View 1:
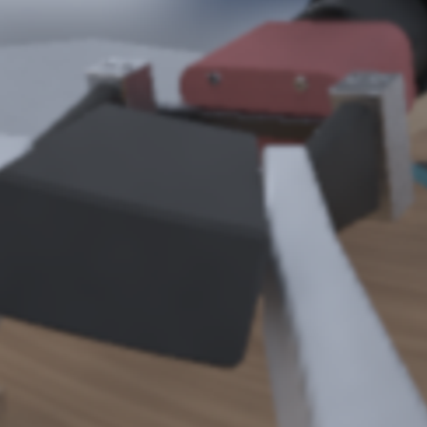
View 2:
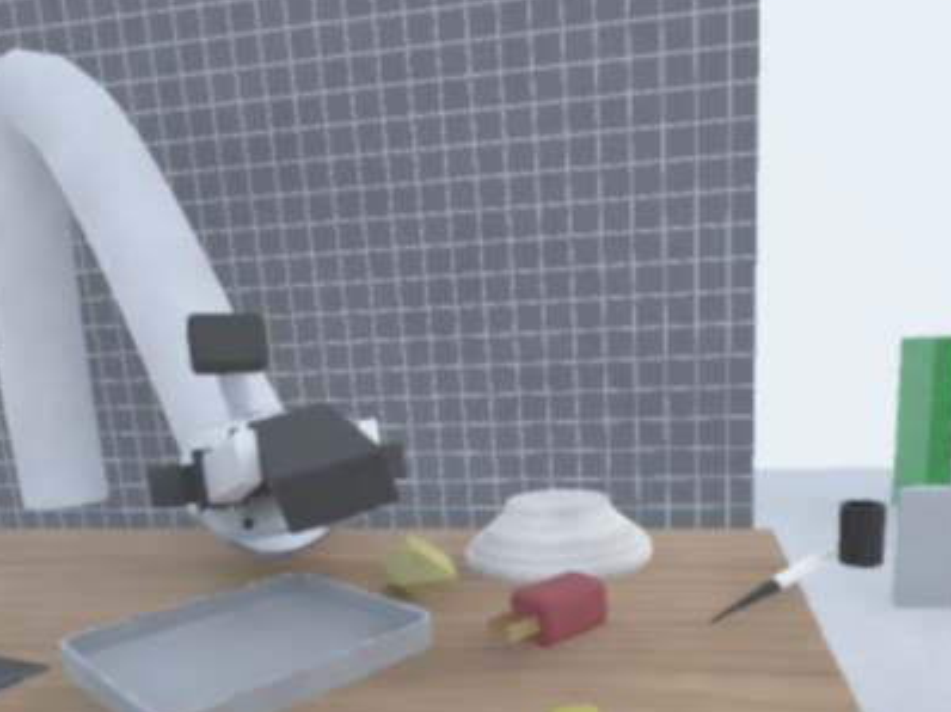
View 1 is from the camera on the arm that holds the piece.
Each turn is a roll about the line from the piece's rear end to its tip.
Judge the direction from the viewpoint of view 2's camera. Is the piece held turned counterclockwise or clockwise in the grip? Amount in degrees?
counterclockwise, 11 degrees
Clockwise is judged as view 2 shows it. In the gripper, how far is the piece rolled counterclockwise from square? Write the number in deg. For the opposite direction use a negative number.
11
